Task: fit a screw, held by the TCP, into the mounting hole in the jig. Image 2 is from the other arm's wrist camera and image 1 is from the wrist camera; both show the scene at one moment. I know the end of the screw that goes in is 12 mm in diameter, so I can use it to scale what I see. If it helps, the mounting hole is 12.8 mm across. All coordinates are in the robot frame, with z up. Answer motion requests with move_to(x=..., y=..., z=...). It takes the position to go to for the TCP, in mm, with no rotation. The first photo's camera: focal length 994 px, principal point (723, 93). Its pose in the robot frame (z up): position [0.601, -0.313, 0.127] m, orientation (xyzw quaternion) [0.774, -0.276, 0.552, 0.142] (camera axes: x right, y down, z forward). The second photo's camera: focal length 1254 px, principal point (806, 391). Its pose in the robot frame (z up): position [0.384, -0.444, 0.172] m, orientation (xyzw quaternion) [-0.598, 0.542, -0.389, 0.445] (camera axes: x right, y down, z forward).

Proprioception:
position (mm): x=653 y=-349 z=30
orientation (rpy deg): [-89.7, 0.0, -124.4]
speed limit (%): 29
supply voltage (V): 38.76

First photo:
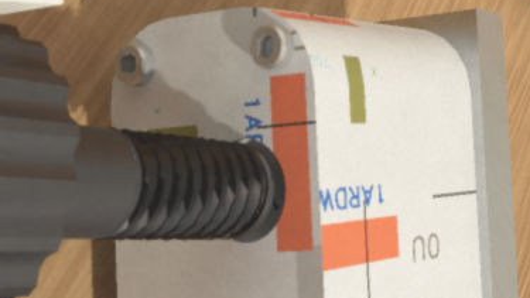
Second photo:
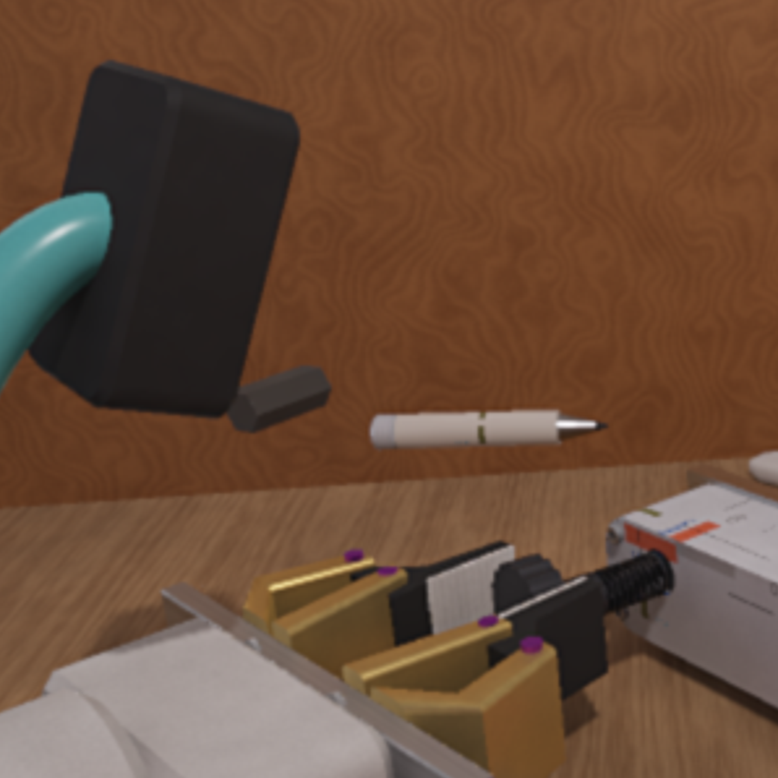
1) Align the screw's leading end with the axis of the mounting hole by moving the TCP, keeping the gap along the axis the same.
move_to(x=653, y=-349, z=30)
